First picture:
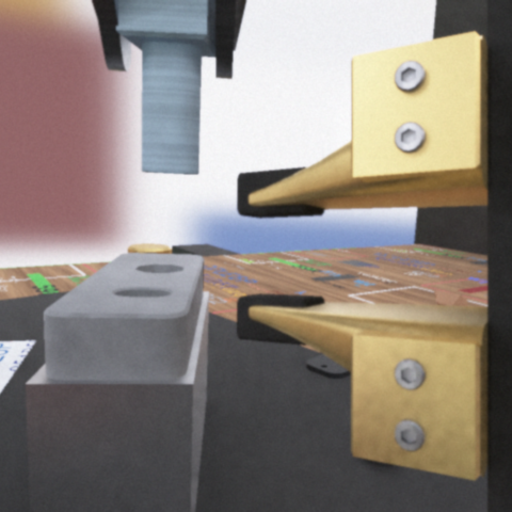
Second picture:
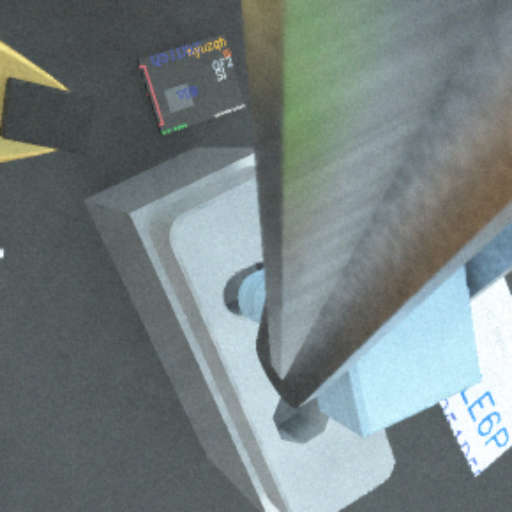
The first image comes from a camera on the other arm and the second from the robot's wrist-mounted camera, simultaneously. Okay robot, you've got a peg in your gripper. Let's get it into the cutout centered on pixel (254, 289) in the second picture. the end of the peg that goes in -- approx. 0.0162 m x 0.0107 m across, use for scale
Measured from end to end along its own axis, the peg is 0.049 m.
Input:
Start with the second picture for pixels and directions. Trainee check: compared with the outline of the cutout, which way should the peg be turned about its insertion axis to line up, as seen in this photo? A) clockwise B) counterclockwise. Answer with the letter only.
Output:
B
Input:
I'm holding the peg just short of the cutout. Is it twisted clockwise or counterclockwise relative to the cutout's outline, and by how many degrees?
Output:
Clockwise, 7 degrees.
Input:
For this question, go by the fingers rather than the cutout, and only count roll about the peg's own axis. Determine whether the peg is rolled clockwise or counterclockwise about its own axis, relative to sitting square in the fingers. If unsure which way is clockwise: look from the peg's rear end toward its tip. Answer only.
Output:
Clockwise
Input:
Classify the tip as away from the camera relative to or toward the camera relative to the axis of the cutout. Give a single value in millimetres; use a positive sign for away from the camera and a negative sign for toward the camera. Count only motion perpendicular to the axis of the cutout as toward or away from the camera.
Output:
-14.9
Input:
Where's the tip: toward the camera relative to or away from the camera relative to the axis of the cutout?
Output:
Toward
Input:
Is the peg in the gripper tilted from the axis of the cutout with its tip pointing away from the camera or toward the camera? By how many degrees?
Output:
Away, 1 degree
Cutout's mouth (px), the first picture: (143, 291)
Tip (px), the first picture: (170, 173)
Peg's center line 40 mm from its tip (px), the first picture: (172, 23)
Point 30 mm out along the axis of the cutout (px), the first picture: (143, 196)
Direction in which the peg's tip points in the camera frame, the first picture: [-0.05, 0.98, 0.17]
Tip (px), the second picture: (272, 291)
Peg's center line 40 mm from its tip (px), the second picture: (380, 331)
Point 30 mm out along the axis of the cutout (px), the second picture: (309, 312)
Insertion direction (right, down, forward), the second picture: [-0.42, -0.27, 0.87]
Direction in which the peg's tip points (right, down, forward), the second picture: [-0.41, -0.25, 0.88]
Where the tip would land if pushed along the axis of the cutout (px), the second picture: (207, 266)
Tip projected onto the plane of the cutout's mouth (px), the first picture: (168, 301)
